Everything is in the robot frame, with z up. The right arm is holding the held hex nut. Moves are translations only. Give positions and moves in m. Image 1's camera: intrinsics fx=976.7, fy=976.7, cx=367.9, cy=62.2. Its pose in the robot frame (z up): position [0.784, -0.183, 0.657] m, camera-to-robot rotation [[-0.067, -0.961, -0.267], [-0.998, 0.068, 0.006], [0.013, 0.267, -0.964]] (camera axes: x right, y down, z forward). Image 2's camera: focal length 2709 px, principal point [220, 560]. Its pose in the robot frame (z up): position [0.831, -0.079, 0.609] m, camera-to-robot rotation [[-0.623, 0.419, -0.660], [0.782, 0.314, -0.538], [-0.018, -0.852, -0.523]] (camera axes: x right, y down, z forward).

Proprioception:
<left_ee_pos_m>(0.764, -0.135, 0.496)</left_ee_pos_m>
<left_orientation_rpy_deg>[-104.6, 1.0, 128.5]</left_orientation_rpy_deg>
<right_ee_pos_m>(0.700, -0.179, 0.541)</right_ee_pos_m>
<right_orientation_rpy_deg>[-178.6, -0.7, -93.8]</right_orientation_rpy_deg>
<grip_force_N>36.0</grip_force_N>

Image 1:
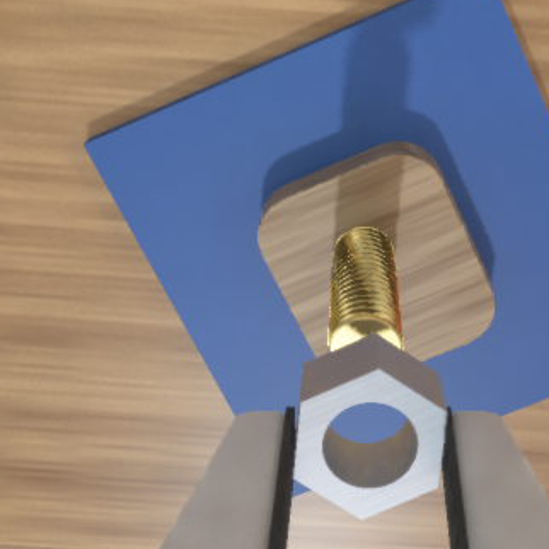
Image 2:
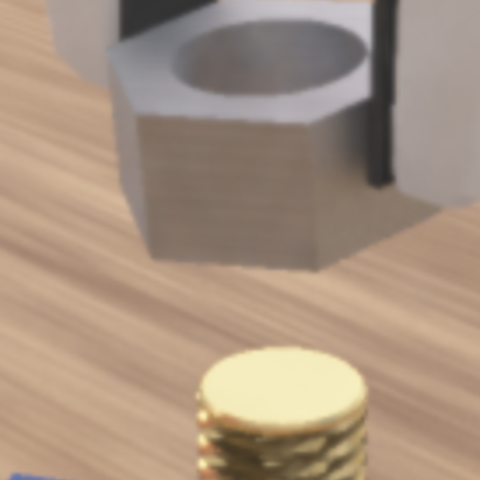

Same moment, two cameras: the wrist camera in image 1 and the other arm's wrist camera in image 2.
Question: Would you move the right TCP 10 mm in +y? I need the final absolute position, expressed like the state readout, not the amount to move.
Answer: (0.700, -0.169, 0.541)
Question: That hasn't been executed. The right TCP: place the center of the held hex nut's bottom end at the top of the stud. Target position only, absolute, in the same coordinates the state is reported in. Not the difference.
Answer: (0.700, -0.179, 0.528)
